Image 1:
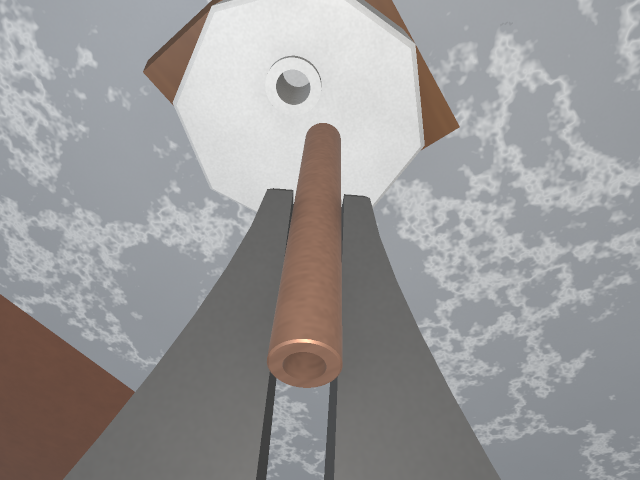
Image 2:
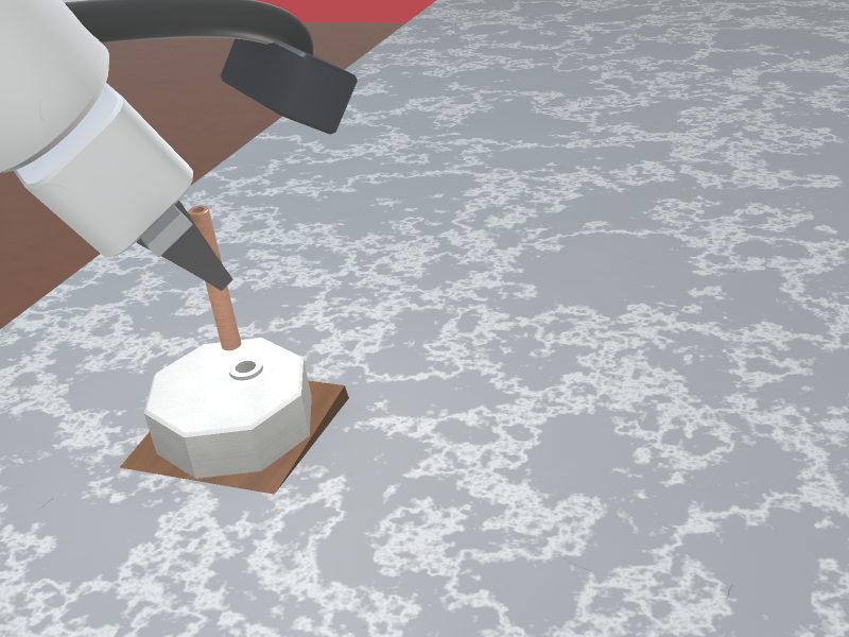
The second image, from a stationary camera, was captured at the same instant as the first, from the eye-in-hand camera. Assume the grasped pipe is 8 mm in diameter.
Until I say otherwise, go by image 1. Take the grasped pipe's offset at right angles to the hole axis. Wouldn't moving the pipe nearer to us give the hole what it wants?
Yes
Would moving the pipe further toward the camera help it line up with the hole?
Yes
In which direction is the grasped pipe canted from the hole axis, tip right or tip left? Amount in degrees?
Right, 1 degree
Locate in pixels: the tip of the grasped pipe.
[323, 140]
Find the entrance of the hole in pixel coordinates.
[293, 87]
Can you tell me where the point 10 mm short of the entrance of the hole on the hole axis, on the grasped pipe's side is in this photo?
[289, 99]
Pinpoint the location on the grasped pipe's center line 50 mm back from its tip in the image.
[310, 291]
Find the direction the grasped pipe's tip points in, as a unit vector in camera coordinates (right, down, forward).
[0.04, -0.58, 0.81]
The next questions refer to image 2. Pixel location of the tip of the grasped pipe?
[231, 345]
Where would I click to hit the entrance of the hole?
[245, 366]
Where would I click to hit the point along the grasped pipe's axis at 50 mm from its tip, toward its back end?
[204, 236]
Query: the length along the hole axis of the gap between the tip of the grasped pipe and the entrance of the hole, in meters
0.018 m
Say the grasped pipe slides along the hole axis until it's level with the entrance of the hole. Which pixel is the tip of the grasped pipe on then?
[240, 381]
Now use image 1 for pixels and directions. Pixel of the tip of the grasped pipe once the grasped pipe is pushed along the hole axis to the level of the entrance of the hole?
[324, 113]
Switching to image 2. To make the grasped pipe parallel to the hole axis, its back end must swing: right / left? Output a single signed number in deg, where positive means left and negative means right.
0
